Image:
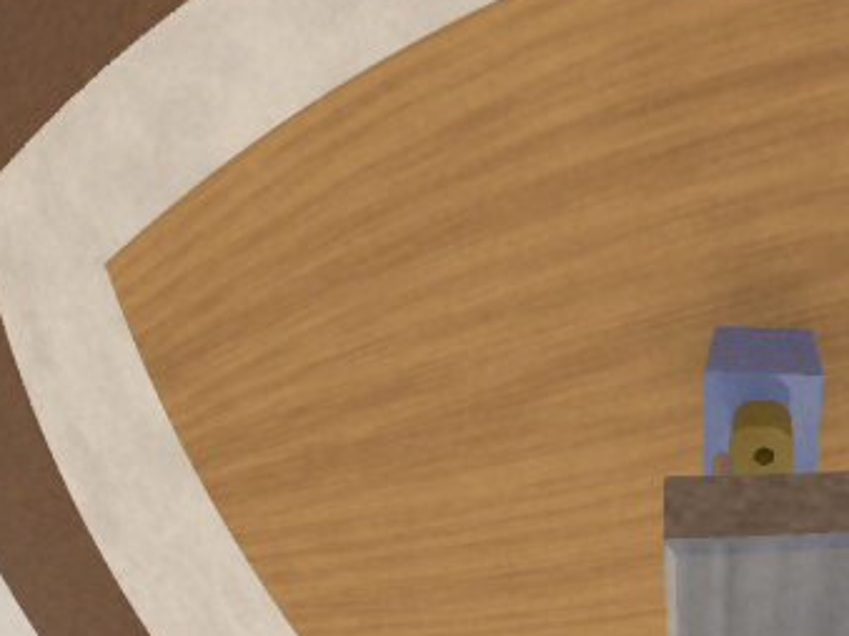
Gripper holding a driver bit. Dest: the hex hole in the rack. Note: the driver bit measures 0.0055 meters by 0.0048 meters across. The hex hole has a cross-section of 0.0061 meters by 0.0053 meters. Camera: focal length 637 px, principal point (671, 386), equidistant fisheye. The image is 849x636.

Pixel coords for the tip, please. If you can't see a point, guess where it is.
(722, 460)

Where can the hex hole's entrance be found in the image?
(764, 456)

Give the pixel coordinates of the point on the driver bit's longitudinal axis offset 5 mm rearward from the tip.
(722, 469)

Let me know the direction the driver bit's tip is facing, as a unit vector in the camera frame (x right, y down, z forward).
[0.09, -0.36, 0.93]

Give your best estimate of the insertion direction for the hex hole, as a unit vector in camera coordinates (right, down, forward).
[0.13, -0.38, 0.91]

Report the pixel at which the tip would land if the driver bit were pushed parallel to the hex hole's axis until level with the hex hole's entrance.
(724, 443)

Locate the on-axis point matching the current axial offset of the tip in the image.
(763, 474)

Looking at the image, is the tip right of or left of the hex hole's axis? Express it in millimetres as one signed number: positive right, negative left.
-11

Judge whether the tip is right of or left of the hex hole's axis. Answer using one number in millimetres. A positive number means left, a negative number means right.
11

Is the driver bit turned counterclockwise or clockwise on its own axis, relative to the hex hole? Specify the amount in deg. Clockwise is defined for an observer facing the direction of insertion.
Hard to tell from this view: probably between 2° counterclockwise and 35° counterclockwise. A closer look or another angle would help.

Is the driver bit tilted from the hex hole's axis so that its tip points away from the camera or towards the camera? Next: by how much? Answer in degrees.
Unclear from this view: somewhere between 17° towards and 13° away. A closer look or another angle would help.

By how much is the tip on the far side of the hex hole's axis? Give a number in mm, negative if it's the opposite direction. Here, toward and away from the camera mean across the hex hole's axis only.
-3
